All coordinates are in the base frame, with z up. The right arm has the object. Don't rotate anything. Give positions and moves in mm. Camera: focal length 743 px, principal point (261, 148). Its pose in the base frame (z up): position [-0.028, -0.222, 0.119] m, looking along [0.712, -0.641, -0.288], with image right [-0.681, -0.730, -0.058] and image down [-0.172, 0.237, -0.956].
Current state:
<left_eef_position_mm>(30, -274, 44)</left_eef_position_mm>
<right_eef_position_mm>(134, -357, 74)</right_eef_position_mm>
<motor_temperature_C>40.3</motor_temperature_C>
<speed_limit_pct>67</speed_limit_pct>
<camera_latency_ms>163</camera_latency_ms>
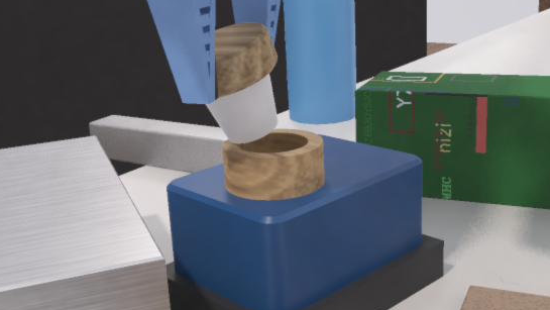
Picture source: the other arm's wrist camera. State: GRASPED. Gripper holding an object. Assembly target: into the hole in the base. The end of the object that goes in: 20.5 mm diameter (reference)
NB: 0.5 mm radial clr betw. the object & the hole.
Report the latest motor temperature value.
40.3 C

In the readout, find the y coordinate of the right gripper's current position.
-357

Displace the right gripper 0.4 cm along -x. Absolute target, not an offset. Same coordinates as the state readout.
(130, -357, 74)

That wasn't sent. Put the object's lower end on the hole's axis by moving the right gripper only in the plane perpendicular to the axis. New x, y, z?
(129, -360, 74)
